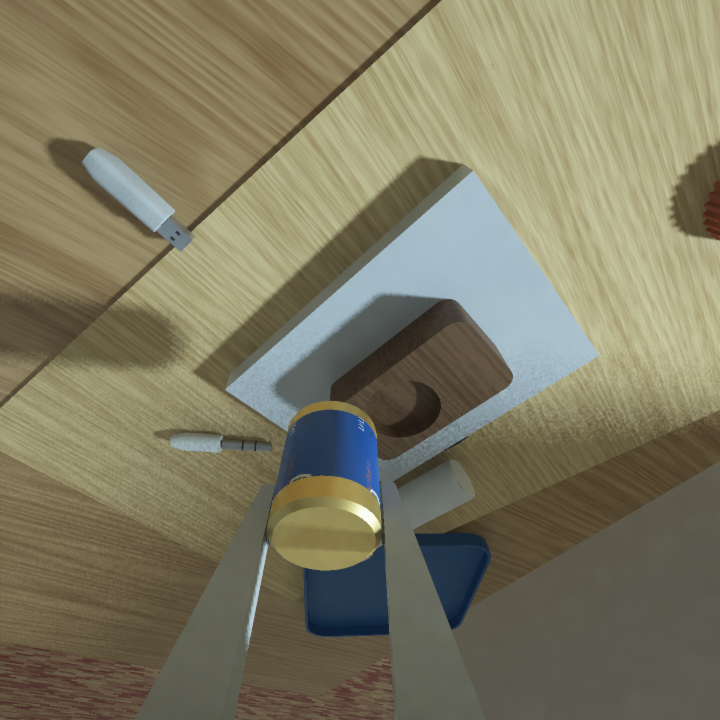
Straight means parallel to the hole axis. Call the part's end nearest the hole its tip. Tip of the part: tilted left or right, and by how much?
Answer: Right by 2°

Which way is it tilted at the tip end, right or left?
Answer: right

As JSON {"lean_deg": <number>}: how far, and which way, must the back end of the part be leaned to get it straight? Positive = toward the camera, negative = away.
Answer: {"lean_deg": -3}

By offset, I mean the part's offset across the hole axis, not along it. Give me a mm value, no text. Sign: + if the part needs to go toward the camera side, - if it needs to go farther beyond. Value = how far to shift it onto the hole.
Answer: -17.1

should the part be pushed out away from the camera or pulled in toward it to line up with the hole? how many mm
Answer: pushed out away from the camera, 17.1 mm

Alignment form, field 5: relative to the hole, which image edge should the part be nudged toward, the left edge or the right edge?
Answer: Right edge

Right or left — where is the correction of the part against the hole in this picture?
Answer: Right

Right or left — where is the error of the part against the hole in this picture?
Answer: Left
